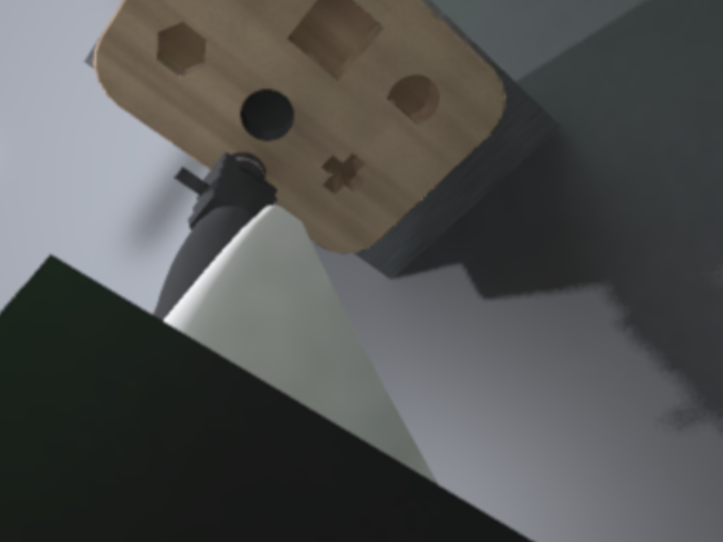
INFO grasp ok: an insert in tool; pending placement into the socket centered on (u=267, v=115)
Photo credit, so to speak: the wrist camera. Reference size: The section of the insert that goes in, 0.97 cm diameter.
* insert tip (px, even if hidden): [243, 173]
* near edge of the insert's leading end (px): [246, 152]
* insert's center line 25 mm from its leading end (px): [231, 230]
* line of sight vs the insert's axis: 22°
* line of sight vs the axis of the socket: 18°
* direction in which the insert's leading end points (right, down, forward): [-0.01, -0.39, 0.92]
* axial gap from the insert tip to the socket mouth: 2.2 mm
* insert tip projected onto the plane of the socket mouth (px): [244, 168]
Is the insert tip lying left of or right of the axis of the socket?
left
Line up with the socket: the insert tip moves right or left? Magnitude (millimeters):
right, 3.2 mm
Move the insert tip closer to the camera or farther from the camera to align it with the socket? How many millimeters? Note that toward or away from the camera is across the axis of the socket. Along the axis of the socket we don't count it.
closer, 12.3 mm
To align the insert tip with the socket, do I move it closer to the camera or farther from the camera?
closer
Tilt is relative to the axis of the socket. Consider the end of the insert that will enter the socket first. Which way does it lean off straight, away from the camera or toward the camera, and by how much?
Away from the camera, 3°
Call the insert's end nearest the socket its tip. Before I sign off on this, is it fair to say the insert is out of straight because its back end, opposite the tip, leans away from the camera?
No
